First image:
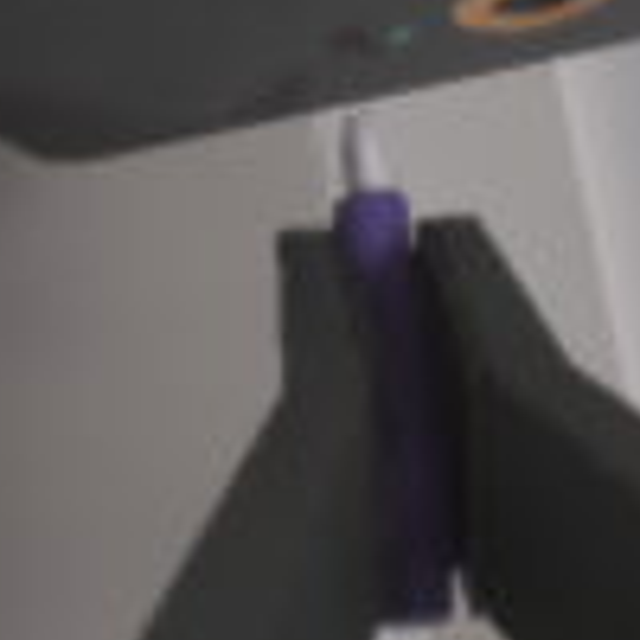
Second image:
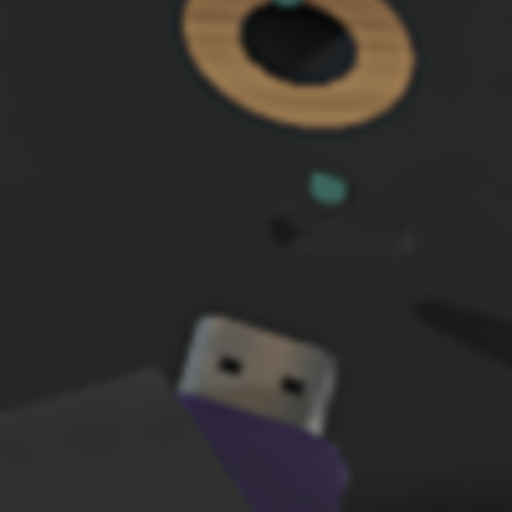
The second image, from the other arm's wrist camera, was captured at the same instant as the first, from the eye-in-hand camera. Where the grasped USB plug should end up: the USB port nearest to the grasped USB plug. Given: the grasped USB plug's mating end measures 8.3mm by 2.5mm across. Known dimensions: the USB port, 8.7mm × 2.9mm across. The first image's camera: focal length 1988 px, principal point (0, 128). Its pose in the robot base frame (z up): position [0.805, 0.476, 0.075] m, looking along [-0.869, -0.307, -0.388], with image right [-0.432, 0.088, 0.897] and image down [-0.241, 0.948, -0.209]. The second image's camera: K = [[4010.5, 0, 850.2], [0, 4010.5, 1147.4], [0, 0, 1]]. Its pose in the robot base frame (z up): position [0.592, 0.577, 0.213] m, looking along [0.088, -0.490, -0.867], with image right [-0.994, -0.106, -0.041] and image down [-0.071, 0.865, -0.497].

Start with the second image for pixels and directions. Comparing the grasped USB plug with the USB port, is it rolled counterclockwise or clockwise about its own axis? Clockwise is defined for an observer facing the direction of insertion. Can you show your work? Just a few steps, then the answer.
Across its tip, its midline runs from (200, 321) to (338, 366)
Matched to the USB port, that would run from (200, 338) to (339, 349)
So it's rolled about 21° clockwise
So: clockwise
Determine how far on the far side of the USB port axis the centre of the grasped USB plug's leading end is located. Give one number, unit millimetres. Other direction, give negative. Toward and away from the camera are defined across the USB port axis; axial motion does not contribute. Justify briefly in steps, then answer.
The second image: tip at (269, 344), USB port at (340, 236)
The first image: tip at (356, 129), USB port at (351, 43)
Let g be the gap along the axis, d the offset away from the second image's camera, and s the offset to the right in the second image
s ≈ -2.6 mm
In the second image it looks 6.9 mm out along the axis: 0.76 g + 0.65 d = 6.9
In the first image it looks -0.6 mm across the axis (right is positive): -1.0 d - 0.07 s = -0.6
Solving: g = 8.4 mm, d = 0.8 mm
So: 0.8
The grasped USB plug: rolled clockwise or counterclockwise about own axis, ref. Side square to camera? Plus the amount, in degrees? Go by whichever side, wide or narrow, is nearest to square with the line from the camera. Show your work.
Across its tip, its midline runs from (200, 321) to (338, 366)
Square to the camera, that would run from (200, 322) to (339, 365)
So it's rolled about 1° clockwise
So: clockwise, 1°
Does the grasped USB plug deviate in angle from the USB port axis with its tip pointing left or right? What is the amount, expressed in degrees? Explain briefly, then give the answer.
Tip at (269, 344)
10 mm back along its center line: (232, 481)
If it were straight, that would be at (238, 480)
The difference has a component of 6.0 px left
At about 18.12 px/mm, that's 6.0 / 18.12 = 0.3 mm
Its tail end leans asin(0.3 / 10) = 2° that way, so its tip points right
So: right, 2°
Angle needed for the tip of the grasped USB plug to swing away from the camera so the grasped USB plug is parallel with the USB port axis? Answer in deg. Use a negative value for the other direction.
1
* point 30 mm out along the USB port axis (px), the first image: (404, 391)
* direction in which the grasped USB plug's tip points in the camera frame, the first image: [-0.06, -0.94, 0.34]
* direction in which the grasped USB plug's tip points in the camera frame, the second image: [0.14, -0.87, 0.48]
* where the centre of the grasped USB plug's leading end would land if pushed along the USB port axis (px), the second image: (295, 233)
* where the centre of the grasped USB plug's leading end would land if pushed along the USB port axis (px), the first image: (342, 34)
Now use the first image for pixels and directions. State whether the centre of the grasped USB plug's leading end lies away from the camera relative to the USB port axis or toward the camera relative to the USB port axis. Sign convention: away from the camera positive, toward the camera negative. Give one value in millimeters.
-2.6
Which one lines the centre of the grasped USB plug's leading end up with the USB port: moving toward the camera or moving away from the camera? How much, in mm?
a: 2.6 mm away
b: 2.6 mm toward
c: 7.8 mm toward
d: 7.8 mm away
a
